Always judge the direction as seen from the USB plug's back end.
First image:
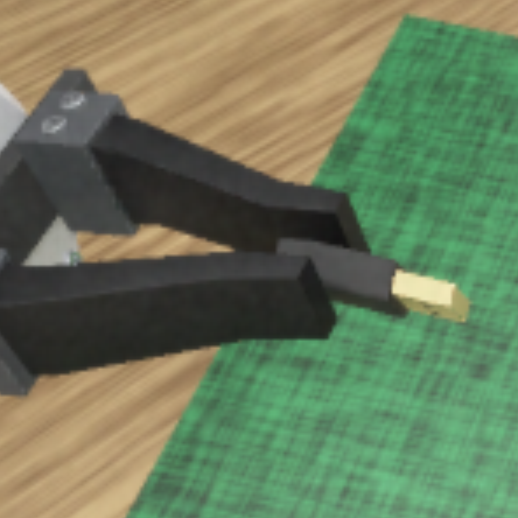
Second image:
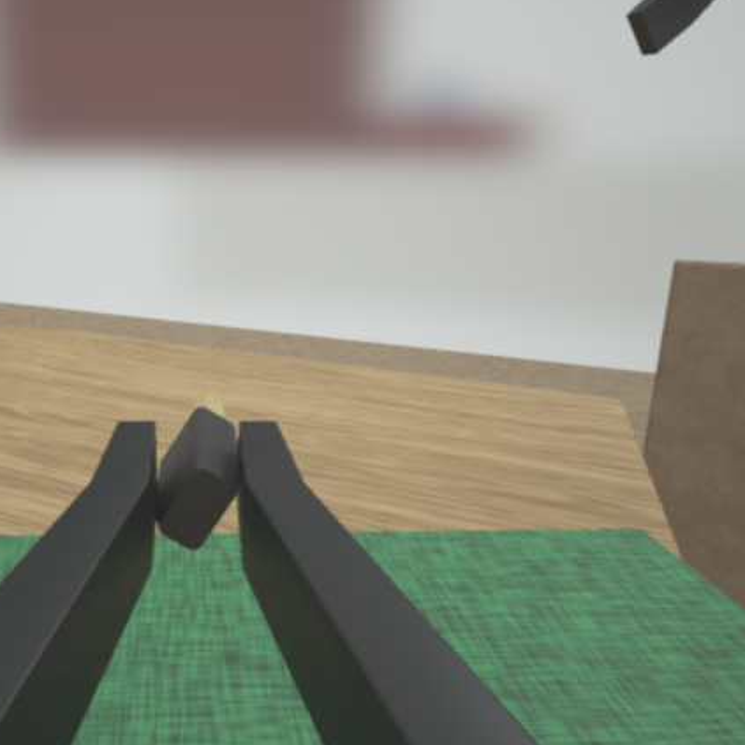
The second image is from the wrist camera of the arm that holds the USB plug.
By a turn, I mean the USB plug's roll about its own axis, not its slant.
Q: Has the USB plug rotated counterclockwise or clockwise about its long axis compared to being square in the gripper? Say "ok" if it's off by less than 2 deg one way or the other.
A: clockwise

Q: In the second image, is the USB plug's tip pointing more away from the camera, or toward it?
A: away
